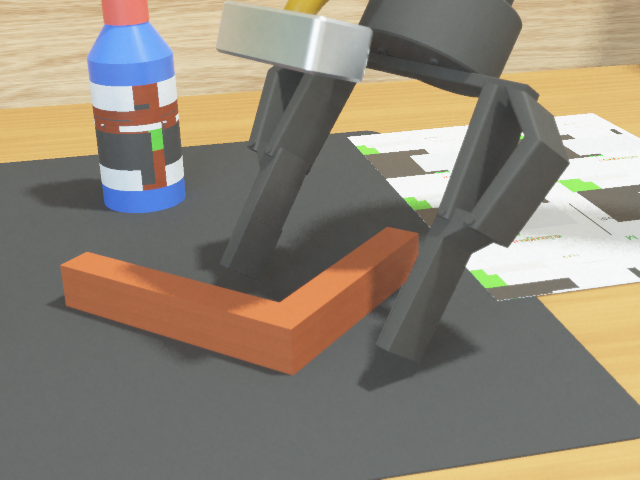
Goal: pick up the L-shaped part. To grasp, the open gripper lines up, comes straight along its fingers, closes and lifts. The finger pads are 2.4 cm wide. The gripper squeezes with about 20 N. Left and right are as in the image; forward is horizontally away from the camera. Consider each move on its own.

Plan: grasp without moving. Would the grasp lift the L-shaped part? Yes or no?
Yes

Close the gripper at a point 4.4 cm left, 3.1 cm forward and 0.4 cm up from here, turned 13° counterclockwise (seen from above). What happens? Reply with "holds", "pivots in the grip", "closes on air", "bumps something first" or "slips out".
bumps something first

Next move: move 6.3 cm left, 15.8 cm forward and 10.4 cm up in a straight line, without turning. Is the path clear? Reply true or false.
false
